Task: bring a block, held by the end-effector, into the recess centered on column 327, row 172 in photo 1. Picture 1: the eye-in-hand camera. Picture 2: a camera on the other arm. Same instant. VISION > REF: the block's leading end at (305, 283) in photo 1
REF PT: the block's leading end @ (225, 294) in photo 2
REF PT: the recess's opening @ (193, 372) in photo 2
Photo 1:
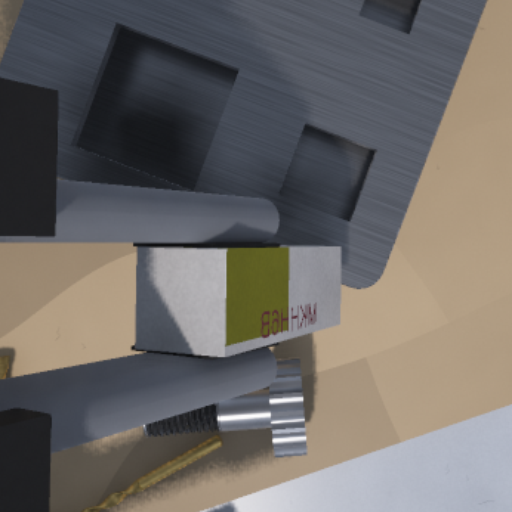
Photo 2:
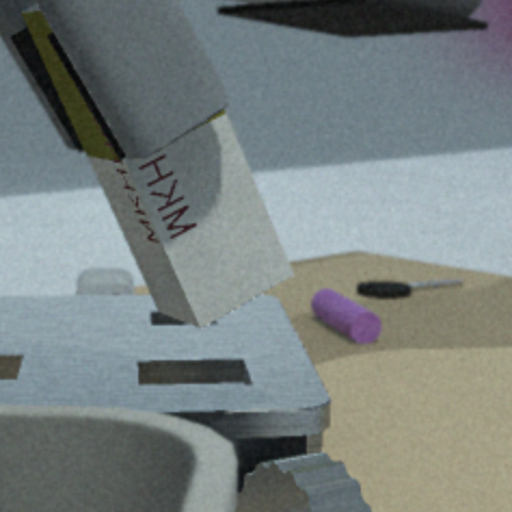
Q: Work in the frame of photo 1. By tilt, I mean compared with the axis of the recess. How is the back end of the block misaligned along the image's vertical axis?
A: Tilted up

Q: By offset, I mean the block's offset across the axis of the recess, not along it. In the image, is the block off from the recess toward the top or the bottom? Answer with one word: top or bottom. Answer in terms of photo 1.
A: bottom

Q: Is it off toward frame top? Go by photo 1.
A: No

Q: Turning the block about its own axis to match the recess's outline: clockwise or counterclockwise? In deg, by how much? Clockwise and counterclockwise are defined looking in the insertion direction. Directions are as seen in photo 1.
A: 20 degrees clockwise

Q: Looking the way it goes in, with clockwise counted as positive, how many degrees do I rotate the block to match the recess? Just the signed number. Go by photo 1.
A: +20

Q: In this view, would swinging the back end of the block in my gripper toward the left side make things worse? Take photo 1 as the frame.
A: Yes
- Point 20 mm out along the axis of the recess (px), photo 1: (332, 169)
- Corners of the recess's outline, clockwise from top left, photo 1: (305, 122), (377, 150), (350, 221), (278, 194)
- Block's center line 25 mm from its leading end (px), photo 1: (262, 289)
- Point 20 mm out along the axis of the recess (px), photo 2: (195, 275)
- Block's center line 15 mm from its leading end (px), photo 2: (193, 221)
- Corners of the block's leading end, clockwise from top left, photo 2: (158, 312), (248, 262), (294, 275), (201, 329)
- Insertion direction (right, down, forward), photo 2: [-0.04, 0.99, 0.10]
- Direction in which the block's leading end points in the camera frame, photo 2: [0.33, 0.90, 0.30]
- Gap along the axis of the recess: 22 mm
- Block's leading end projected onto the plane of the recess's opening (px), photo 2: (223, 413)
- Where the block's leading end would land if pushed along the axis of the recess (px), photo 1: (303, 275)
